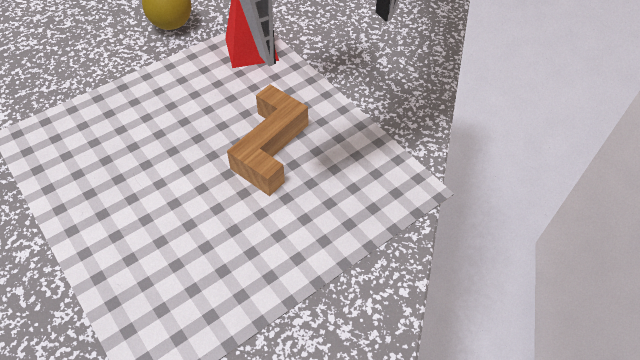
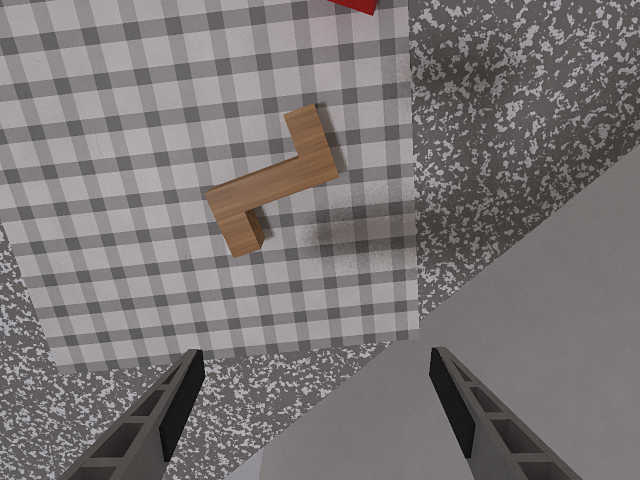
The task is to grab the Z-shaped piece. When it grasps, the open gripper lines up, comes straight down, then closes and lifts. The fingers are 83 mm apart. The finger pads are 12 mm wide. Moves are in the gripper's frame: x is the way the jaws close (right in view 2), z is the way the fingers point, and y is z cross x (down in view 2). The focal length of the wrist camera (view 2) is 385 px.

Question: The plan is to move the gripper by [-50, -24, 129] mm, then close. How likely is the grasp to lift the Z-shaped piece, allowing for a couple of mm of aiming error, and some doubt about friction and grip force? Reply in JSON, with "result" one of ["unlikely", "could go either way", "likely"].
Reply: {"result": "likely"}

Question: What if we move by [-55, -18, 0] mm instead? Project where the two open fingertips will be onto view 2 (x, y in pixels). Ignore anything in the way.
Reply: [42, 320] and [279, 318]

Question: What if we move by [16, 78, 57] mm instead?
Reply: [273, 417] and [418, 416]
